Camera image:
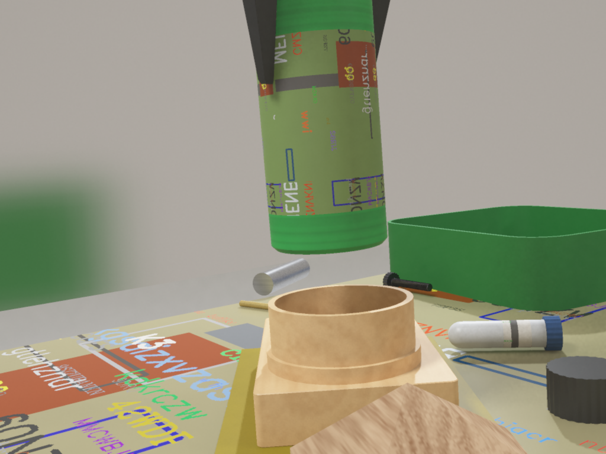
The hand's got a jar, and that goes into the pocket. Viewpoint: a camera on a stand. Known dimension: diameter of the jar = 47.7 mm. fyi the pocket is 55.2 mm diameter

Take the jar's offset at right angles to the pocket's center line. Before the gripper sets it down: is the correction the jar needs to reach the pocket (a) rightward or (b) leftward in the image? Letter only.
a
